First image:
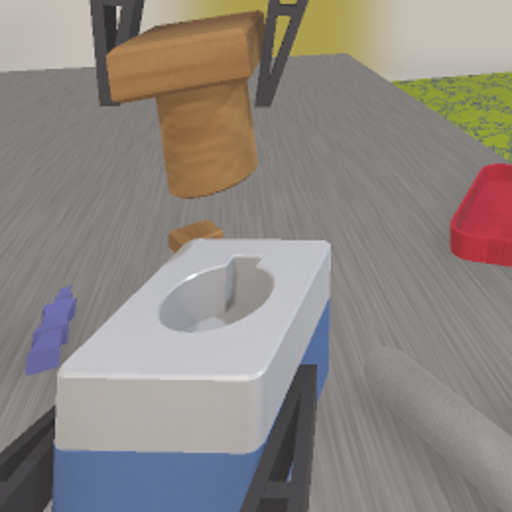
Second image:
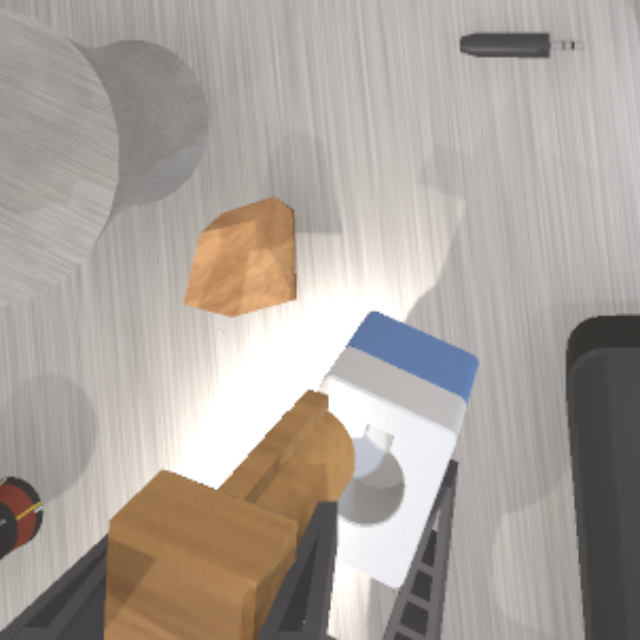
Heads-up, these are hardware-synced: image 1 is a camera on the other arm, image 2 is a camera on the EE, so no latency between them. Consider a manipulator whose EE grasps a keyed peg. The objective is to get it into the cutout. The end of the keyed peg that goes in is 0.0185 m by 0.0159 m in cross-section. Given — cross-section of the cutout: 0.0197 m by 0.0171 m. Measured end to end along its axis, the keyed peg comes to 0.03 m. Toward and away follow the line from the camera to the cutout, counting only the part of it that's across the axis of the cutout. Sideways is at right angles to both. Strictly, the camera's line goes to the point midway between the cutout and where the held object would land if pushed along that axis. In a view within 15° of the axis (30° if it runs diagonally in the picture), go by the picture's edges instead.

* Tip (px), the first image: (215, 177)
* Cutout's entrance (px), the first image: (218, 294)
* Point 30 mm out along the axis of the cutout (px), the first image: (223, 111)
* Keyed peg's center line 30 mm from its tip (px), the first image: (194, 27)
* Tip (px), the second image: (316, 446)
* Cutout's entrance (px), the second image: (361, 482)
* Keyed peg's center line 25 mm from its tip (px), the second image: (202, 598)
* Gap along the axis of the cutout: 13 mm
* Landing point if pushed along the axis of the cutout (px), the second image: (347, 396)
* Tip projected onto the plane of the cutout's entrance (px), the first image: (213, 244)

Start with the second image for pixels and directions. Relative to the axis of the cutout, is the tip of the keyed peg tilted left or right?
Right

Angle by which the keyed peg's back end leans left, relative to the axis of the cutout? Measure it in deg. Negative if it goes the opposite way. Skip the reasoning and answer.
+6.3

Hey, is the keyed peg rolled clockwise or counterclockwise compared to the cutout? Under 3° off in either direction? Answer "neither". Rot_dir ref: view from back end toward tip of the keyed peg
Counterclockwise

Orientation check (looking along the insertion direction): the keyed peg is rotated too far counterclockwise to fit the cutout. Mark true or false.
True

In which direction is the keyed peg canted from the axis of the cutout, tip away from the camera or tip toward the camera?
Toward

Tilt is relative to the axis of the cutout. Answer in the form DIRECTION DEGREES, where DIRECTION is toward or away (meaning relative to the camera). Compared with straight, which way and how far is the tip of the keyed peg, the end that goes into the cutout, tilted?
toward 5.7

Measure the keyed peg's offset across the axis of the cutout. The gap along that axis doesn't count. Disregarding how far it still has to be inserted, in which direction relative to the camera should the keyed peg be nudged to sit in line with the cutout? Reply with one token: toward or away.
away

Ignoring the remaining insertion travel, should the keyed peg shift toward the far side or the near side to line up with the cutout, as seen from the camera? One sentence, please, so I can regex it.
It should shift toward the far side.
